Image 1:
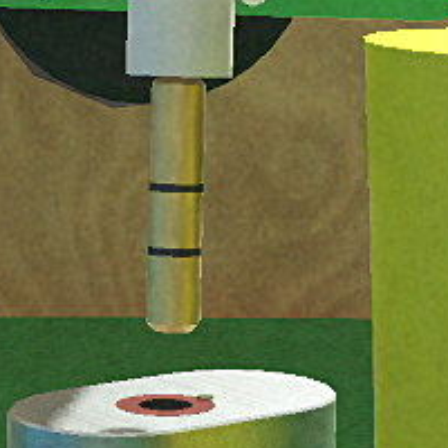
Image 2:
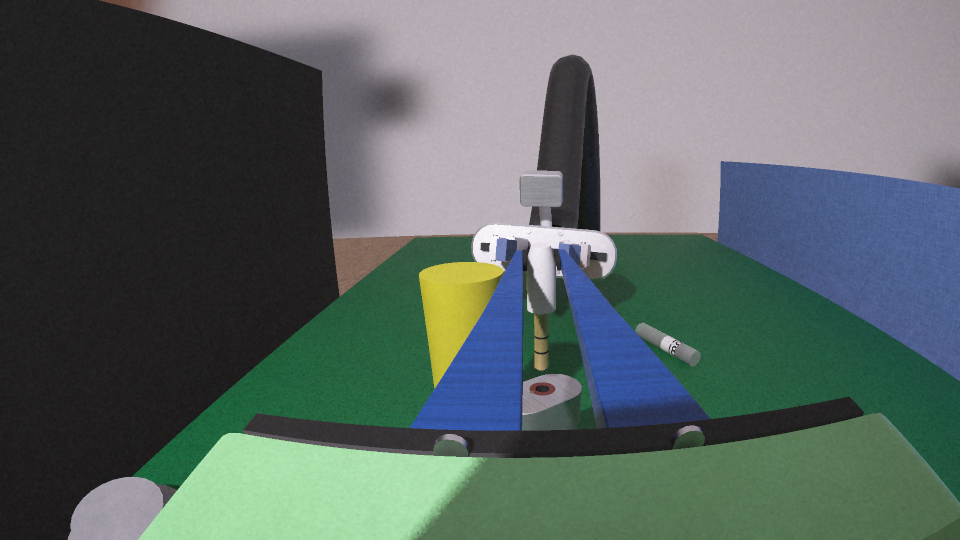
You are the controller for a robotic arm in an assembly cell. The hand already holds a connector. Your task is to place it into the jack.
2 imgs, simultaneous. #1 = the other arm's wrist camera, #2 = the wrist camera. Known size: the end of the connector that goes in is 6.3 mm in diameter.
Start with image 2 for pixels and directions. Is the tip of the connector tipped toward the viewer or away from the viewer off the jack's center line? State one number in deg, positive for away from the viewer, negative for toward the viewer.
4
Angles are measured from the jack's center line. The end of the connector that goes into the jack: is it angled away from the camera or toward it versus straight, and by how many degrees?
Away from the camera, 4°
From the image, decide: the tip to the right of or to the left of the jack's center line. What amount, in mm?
Left, 0.8 mm
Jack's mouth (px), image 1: [165, 405]
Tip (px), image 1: [172, 330]
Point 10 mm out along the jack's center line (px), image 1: [166, 323]
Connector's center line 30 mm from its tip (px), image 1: [179, 75]
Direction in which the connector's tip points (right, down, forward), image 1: [-0.03, 0.99, 0.12]
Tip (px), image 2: [541, 367]
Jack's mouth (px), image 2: [542, 388]
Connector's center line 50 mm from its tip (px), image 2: [541, 263]
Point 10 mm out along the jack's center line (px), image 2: [542, 369]
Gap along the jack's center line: 9.6 mm
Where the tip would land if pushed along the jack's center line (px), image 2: [540, 386]
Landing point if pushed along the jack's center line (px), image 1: [171, 409]
